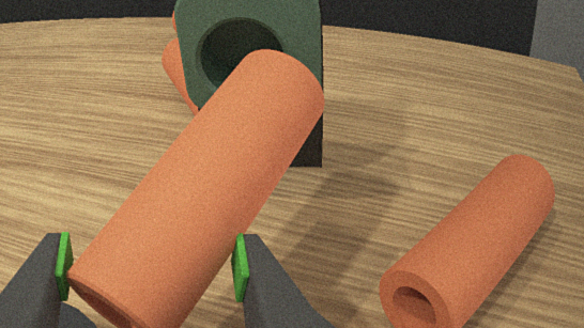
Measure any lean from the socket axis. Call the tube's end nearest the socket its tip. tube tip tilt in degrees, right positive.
23.4

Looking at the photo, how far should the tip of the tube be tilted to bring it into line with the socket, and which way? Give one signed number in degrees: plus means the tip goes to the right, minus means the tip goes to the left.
-23.4°

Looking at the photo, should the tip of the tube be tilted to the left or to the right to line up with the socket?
To the left.

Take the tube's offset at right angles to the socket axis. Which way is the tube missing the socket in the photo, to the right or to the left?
It's missing it to the right.

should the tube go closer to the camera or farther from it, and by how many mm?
farther from the camera, 1.9 mm

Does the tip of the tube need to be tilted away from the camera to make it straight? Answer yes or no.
yes
